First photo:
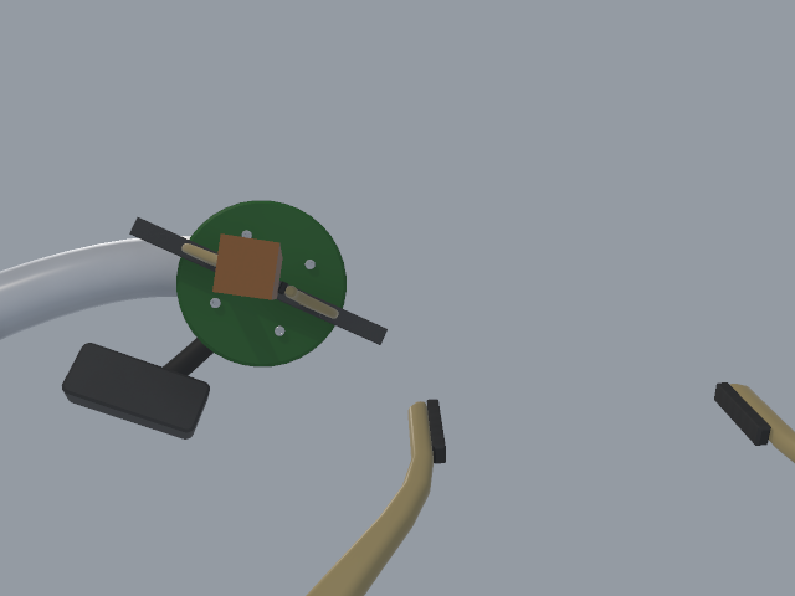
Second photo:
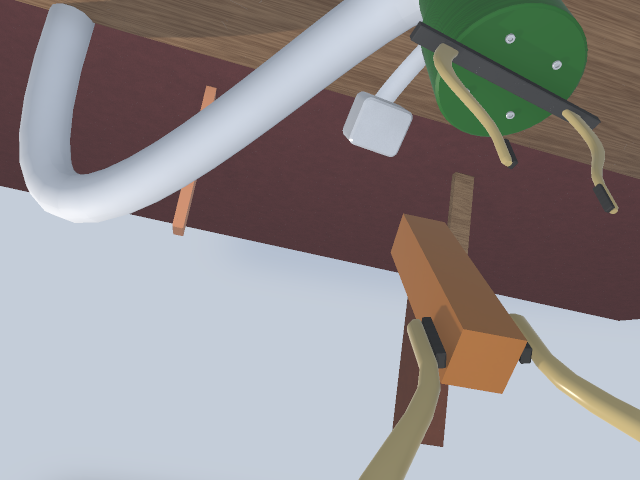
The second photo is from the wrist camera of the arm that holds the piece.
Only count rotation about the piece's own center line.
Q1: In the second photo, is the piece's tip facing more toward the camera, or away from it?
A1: away
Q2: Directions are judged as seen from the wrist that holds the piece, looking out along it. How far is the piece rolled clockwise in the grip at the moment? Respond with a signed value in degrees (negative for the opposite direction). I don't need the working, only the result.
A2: 16
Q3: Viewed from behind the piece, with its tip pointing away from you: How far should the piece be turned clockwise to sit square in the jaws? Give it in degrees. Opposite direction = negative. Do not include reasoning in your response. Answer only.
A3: -16
